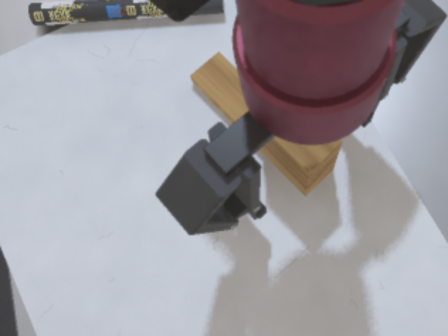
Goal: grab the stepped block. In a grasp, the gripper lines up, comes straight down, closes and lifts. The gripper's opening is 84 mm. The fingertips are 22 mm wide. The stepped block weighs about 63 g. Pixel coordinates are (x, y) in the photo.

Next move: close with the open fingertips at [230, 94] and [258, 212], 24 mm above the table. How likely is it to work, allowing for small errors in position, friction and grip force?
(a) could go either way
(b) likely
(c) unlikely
c
